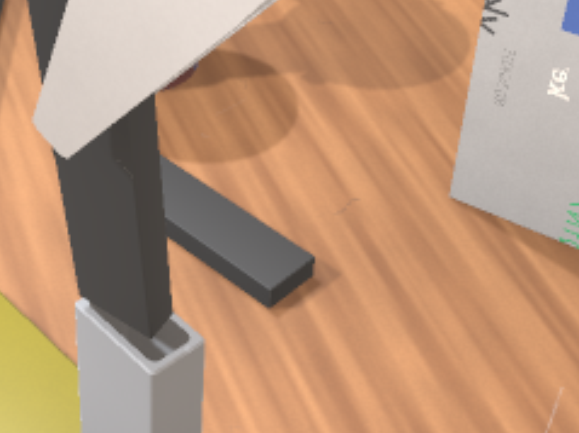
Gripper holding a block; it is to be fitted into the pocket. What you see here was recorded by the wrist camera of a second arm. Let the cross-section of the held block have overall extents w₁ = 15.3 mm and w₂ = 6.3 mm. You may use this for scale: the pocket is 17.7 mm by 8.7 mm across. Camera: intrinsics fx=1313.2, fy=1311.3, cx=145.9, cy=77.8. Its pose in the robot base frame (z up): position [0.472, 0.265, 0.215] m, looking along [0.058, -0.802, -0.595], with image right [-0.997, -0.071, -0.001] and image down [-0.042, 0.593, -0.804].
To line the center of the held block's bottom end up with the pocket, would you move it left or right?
right
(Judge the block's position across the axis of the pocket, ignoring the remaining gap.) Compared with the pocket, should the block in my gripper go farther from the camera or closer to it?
It should go closer to the camera.
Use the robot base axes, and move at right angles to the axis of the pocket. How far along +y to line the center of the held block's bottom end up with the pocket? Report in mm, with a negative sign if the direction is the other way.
1
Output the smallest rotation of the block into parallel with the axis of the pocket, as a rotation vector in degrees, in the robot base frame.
[11, -3, 0]
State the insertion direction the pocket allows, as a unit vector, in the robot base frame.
[0.00, 0.00, -1.00]
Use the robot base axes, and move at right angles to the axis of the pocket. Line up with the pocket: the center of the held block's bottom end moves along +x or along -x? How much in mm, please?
-x, 2 mm
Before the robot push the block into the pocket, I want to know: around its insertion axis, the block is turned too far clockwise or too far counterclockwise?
Too far counterclockwise
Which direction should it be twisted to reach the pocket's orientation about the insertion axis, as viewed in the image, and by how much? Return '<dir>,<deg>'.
clockwise,13
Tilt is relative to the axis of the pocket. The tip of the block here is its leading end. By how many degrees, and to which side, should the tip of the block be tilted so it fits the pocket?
4° to the left
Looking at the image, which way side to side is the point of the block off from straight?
Right
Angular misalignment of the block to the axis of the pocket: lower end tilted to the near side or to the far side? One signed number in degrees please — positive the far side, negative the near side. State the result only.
11
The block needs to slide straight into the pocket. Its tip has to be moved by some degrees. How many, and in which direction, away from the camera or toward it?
11 degrees, toward the camera.
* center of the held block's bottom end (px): (125, 304)
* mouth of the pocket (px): (139, 320)
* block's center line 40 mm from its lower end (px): (105, 151)
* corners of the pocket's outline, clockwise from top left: (85, 302), (125, 279), (193, 338), (153, 364)
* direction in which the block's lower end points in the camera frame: [0.06, 0.68, 0.73]
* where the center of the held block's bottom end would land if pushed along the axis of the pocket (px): (125, 314)
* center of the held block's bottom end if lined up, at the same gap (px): (139, 310)
